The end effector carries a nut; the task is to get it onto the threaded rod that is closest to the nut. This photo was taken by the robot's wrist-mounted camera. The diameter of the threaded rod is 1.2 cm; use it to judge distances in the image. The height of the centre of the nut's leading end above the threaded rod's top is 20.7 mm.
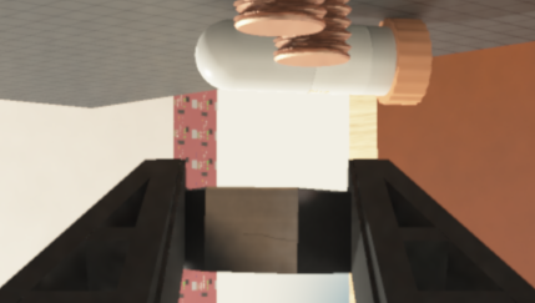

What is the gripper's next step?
Shift the nut 2 mm to the right and 1 mm further from the camera. Then slide it straight on.
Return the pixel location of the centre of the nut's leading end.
(267, 190)
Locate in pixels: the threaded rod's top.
(280, 28)
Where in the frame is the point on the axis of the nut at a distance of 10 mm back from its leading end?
(266, 269)
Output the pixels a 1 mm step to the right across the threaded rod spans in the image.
7.8
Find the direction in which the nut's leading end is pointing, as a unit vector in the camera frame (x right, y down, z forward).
[0.02, -1.00, 0.04]
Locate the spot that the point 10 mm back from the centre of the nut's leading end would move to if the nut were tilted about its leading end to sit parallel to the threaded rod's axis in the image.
(267, 269)
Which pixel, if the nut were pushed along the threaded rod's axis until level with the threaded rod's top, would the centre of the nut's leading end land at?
(267, 27)
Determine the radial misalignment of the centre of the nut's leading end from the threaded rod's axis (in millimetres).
2 mm
